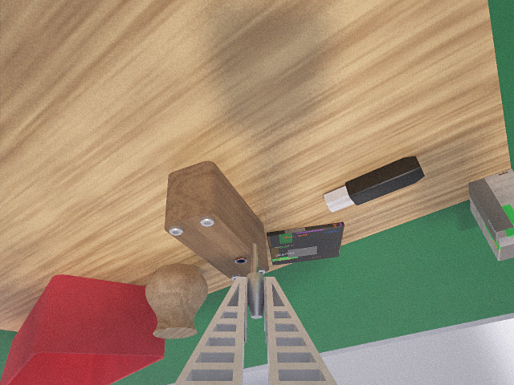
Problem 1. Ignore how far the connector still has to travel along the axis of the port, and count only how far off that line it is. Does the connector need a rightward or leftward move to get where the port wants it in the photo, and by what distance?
Leftward, 8.0 mm
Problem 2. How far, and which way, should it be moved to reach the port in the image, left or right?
8.0 mm left
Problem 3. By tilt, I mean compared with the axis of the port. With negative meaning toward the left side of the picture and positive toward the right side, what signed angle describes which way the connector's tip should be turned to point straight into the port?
-3°
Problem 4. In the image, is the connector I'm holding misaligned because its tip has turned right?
Yes
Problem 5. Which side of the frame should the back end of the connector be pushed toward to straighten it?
Right
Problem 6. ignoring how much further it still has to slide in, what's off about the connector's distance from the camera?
it's too close
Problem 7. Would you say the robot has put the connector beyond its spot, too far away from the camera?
No
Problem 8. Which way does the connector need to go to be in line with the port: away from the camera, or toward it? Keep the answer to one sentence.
It needs to go away from the camera.
